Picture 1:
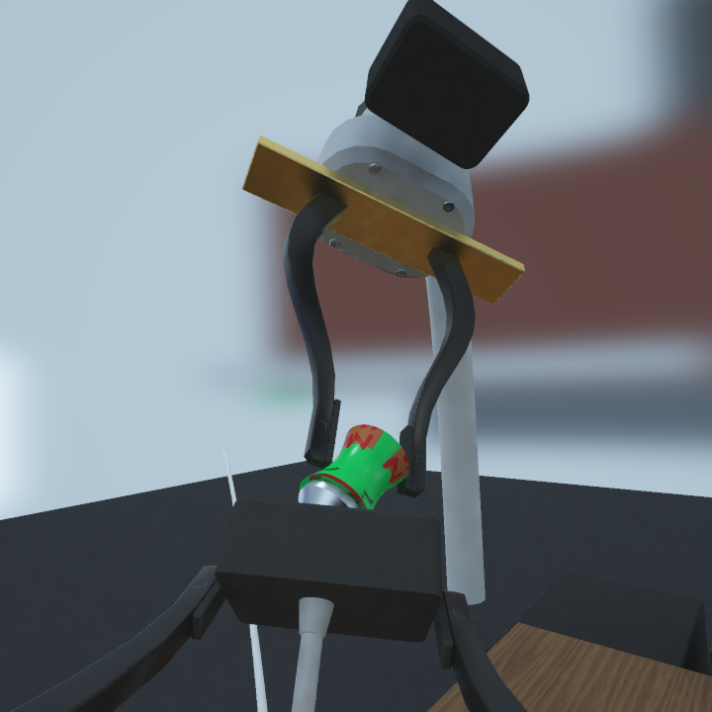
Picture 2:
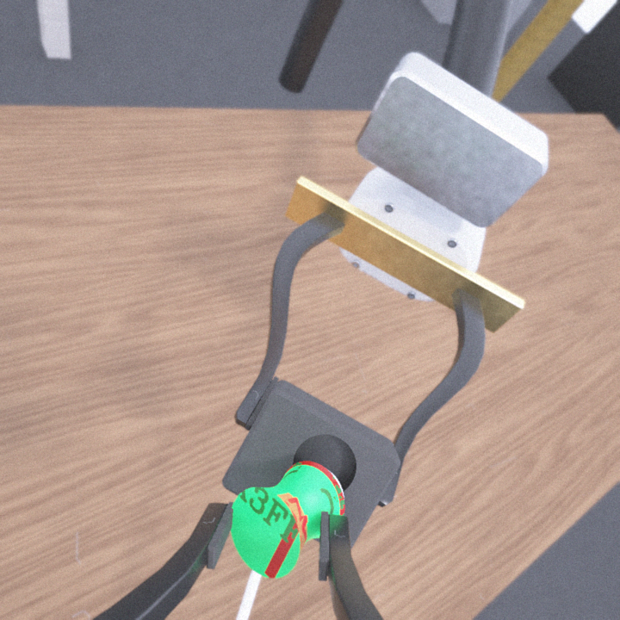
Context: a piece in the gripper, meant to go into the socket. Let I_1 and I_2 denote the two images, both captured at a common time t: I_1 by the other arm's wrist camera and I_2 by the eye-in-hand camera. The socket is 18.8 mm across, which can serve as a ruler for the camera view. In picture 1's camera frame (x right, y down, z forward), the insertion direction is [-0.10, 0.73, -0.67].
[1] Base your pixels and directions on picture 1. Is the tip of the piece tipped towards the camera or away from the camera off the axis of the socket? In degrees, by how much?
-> 10° towards
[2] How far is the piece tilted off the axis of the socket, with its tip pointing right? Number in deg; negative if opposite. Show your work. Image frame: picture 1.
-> Tip at (319, 525)
20 mm back along its center line: (361, 472)
If it were straight, that would be at (330, 453)
The difference has a component of 34.2 px right
At about 3.73 px/mm, that's 34.2 / 3.73 = 9.2 mm
Its back end leans asin(9.2 / 20) = 27° that way, so its tip points left
=> -27
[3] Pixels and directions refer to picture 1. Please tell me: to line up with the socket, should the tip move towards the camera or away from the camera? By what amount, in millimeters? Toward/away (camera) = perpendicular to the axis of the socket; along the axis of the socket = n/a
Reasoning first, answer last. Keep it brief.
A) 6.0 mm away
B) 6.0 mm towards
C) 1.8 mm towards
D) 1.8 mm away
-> Picture 1: tip at (319, 525), socket at (327, 528)
Picture 2: tip at (322, 491), socket at (324, 465)
Let g be the gap along the axis, d the offset away from picture 1's camera, and s the offset to the right in picture 1
s ≈ -1.9 mm
In picture 1 it looks 0.6 mm out along the axis: 0.92 g - 0.4 d = 0.6
In picture 2 it looks 7.0 mm out along the axis: 0.36 g + 0.86 d - 0.36 s = 7.0
Solving: g = 3.3 mm, d = 6.0 mm
=> B
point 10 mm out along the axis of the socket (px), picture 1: (332, 488)
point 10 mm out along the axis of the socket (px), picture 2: (324, 480)
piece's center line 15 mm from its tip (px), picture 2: (293, 511)
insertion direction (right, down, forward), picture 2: [0.04, -0.03, 1.00]
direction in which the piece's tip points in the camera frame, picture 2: [0.52, 0.01, 0.85]
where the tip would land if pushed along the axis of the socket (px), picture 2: (322, 486)
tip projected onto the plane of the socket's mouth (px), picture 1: (317, 538)
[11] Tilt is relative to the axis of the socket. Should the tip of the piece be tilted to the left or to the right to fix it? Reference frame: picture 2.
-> The tip should be tilted to the left.
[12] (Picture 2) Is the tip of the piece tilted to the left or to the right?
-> The tip is tilted to the right.
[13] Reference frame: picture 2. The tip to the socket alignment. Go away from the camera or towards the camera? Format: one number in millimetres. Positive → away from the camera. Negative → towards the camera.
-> -6.3
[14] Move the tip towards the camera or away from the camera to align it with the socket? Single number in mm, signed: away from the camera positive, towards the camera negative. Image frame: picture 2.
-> -6.3
